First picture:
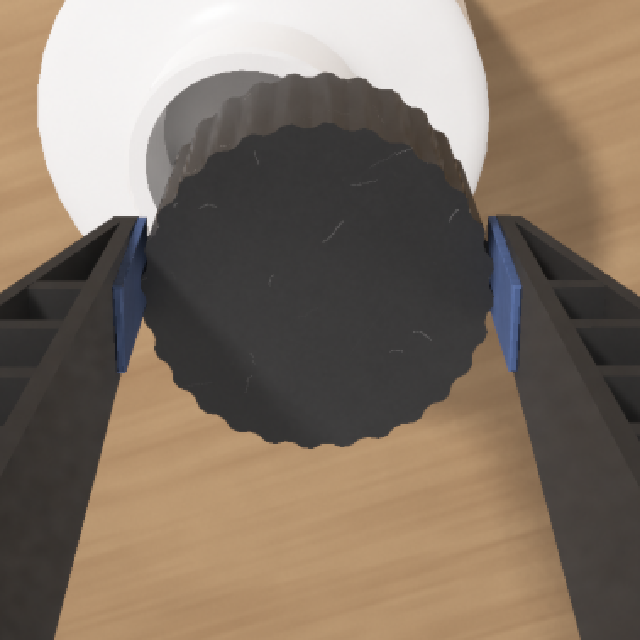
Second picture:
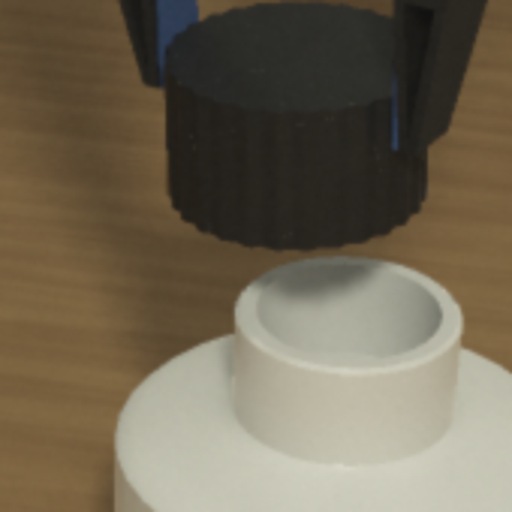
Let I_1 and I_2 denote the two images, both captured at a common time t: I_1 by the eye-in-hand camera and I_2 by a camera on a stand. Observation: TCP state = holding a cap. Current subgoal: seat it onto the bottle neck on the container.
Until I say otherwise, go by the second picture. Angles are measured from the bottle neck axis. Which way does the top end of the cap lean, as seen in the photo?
Left
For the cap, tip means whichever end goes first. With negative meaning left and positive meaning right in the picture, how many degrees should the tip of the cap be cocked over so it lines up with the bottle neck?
-2.6°
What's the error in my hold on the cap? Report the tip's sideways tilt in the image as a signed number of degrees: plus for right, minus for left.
2.6°
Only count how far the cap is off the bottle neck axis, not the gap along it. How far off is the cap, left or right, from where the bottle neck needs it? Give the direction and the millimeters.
10 mm left
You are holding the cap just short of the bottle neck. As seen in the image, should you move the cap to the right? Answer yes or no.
Yes
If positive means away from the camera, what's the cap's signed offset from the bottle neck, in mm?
+7 mm
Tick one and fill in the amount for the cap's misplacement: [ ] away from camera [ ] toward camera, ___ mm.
Away from camera, 7 mm
